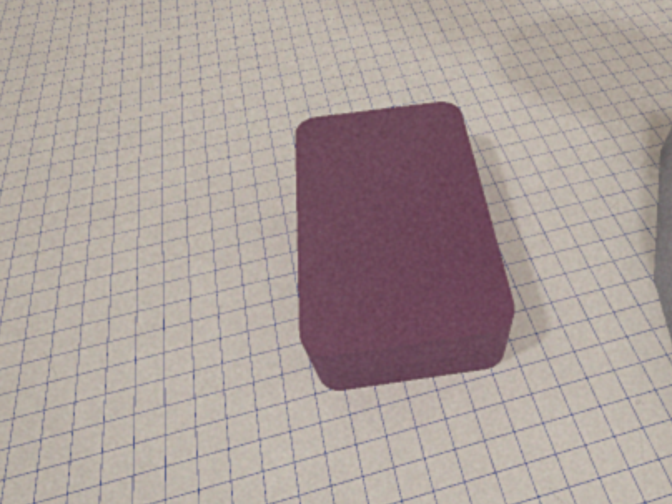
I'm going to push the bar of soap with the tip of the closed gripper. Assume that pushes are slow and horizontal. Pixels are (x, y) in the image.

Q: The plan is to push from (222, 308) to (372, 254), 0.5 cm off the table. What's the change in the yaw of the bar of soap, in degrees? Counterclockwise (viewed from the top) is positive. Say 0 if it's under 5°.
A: 0
